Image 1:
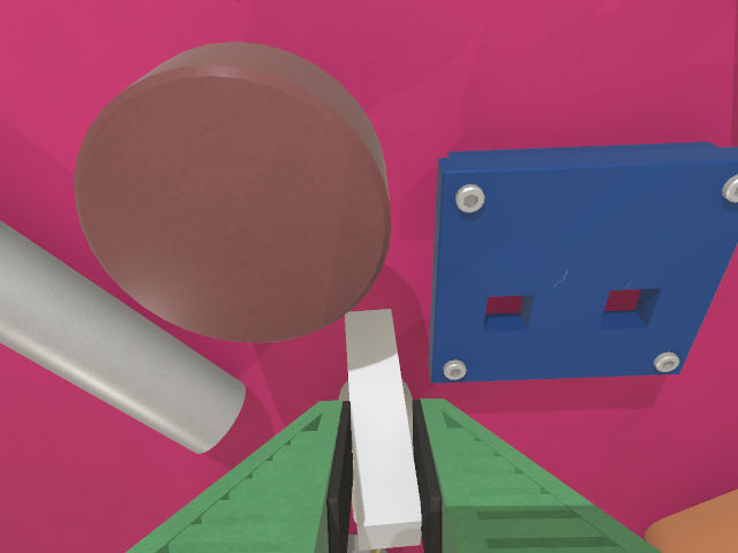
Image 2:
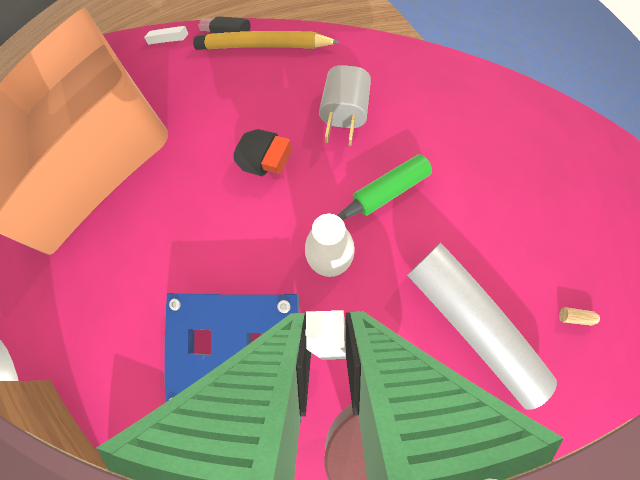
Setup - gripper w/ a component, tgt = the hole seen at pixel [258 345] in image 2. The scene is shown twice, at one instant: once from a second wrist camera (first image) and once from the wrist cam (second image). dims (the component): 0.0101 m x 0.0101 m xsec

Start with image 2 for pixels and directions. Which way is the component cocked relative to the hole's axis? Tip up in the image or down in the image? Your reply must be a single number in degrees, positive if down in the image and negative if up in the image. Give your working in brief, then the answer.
Tip at (334, 347)
30 mm back along its center line: (328, 336)
If it were straight, that would be at (334, 350)
The difference has a component of 14.0 px up in the image
At about 3.19 px/mm, that's 14.0 / 3.19 = 4.4 mm
Its back end leans asin(4.4 / 30) = 8° that way, so its tip points down in the image
=> 8
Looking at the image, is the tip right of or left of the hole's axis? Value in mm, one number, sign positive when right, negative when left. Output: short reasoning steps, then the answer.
Tip at (334, 347), hole at (258, 345)
Gap along the axis ≈ 3.1 mm
Pushed straight in, it lands at (334, 346)
Its miss has a component of 76.3 px right
Scale that way ≈ 2.38 px/mm
Offset = 76.3 / 2.38 = 32.1 mm
=> 32.1
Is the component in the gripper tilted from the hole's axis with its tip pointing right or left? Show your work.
Tip at (334, 347)
30 mm back along its center line: (328, 336)
If it were straight, that would be at (334, 350)
The difference has a component of 5.7 px left
At about 3.25 px/mm, that's 5.7 / 3.25 = 1.8 mm
Its back end leans asin(1.8 / 30) = 3° that way, so its tip points right
=> Right
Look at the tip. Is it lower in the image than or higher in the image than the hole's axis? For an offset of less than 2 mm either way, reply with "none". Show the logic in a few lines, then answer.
Tip at (334, 347), hole at (258, 345)
Gap along the axis ≈ 3.1 mm
Pushed straight in, it lands at (334, 346)
Its miss has a component of 0.1 px down in the image
Scale that way ≈ 2.35 px/mm
Offset = 0.1 / 2.35 = 0.0 mm
=> none
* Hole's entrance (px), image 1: (508, 314)
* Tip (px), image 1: (368, 325)
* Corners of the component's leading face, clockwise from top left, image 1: (344, 312), (391, 308), (390, 338), (346, 342)
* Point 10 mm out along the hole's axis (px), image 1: (519, 344)
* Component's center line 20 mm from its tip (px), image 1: (376, 403)
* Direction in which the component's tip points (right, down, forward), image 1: [-0.08, -0.68, 0.73]
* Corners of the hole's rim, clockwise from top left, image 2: (246, 332), (270, 333), (270, 357), (246, 356)
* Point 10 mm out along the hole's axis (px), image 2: (252, 345)
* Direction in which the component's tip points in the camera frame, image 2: [0.10, 0.44, 0.89]
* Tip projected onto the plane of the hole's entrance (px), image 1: (368, 317)
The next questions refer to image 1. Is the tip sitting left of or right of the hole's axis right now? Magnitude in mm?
31.2 mm left
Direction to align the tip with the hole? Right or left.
Right
